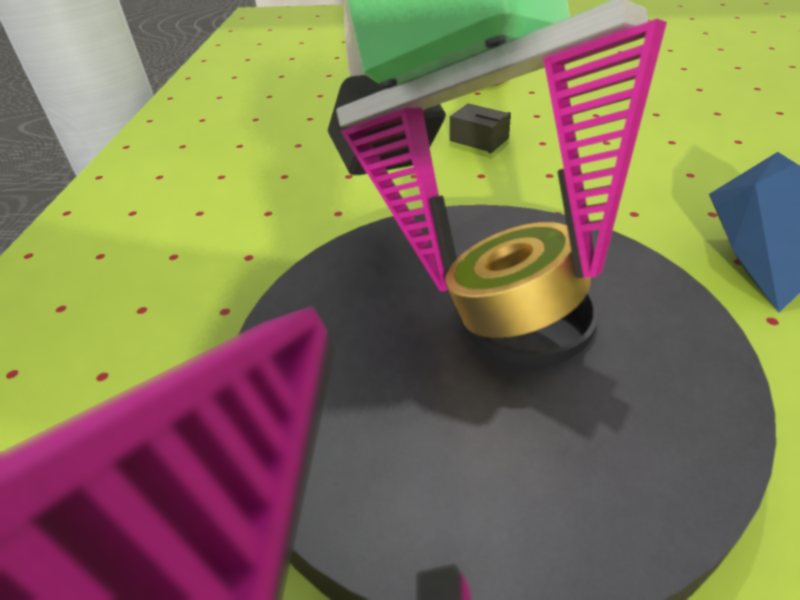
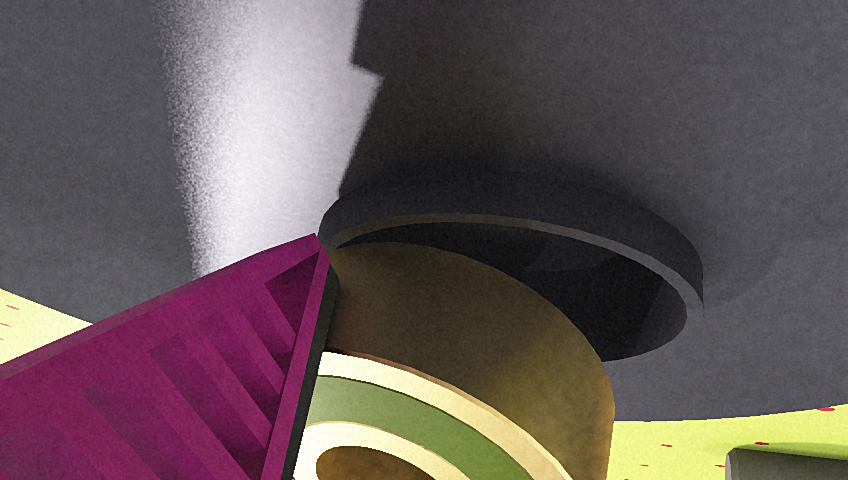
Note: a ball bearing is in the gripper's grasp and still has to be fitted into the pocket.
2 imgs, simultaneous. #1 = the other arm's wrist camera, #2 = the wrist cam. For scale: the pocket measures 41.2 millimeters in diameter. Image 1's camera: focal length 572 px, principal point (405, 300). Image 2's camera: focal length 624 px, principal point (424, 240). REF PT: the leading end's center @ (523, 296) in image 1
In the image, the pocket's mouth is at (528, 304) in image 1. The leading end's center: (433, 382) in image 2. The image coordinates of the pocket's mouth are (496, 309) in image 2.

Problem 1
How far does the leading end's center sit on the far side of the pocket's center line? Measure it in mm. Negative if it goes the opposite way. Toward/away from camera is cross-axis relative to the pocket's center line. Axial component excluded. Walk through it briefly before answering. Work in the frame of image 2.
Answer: Image 2: leading end at (433, 382), pocket at (496, 309)
Image 1: leading end at (523, 296), pocket at (528, 304)
Let g be the gap along the axis, d the offset away from image 2's camera, and s the offset to the right in image 2
s ≈ -6.0 mm
In image 2 it looks 9.4 mm out along the axis: 0.93 g + 0.36 d + 0.02 s = 9.4
In image 1 it looks 2.1 mm out along the axis: 0.74 g - 0.46 d + 0.49 s = 2.1
Solving: g = 8.9 mm, d = 3.4 mm
Answer: 3.4
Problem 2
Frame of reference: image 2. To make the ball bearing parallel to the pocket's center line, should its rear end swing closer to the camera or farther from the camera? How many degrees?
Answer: farther, 24°
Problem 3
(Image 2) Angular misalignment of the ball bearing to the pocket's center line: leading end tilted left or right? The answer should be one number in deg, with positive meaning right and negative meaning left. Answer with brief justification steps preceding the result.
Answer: Leading end at (433, 382)
10 mm back along its center line: (402, 455)
If it were straight, that would be at (418, 473)
The difference has a component of 16.4 px left
At about 9.38 px/mm, that's 16.4 / 9.38 = 1.7 mm
Its rear end leans asin(1.7 / 10) = 10° that way, so its leading end points right
Answer: 10
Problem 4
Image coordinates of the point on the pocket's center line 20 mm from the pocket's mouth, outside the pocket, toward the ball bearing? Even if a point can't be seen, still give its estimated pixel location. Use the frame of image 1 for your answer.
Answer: (534, 255)
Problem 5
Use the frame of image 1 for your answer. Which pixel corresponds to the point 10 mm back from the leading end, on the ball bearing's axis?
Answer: (513, 269)
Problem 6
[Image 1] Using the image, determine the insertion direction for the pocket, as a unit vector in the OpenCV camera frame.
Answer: [0.05, 0.74, 0.67]
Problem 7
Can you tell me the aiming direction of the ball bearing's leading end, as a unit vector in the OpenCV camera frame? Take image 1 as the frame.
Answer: [0.41, 0.81, 0.42]
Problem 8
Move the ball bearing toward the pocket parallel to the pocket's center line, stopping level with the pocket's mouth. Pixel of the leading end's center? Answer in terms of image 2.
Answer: (445, 311)
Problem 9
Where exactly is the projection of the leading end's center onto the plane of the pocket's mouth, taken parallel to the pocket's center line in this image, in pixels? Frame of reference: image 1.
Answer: (521, 317)
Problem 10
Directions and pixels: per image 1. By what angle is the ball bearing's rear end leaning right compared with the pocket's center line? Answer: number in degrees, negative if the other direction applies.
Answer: -24
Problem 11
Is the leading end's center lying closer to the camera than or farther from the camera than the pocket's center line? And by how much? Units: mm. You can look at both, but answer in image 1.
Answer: closer, 6.6 mm
